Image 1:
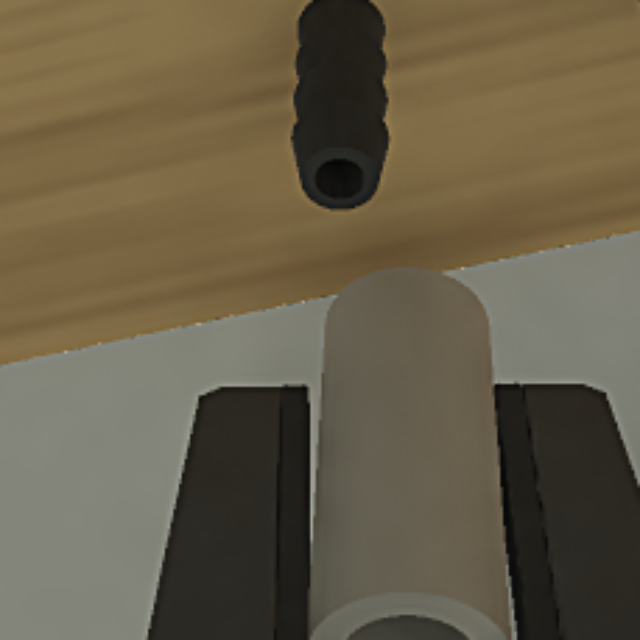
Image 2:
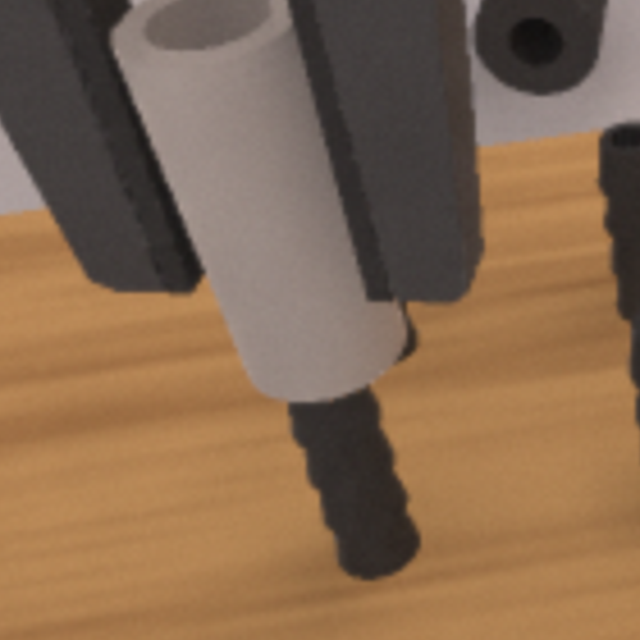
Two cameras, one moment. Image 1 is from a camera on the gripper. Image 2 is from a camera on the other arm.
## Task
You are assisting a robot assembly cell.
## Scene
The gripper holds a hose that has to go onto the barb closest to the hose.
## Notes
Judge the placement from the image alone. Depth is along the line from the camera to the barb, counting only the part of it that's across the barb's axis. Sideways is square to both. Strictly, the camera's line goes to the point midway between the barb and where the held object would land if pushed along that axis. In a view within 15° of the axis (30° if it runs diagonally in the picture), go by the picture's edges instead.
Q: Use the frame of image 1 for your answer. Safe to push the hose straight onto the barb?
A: No. Shift the hose 4.9 mm to the left and 7.0 mm toward the viewer. Then push it straight on.
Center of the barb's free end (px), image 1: [339, 179]
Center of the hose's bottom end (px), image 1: [407, 327]
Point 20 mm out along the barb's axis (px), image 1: [338, 357]
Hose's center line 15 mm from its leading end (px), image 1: [407, 480]
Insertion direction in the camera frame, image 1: [0.03, -0.51, 0.86]
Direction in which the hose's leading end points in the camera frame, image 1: [0.05, -0.51, 0.86]
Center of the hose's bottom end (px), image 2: [327, 349]
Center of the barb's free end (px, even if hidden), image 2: [322, 376]
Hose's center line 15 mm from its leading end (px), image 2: [271, 194]
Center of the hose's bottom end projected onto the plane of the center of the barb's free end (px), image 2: [355, 435]
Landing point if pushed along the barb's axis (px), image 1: [403, 247]
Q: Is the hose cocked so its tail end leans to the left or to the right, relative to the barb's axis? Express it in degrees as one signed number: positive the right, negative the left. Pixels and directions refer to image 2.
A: -1
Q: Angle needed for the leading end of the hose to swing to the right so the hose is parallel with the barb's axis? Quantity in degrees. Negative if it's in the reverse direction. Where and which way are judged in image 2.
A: -1
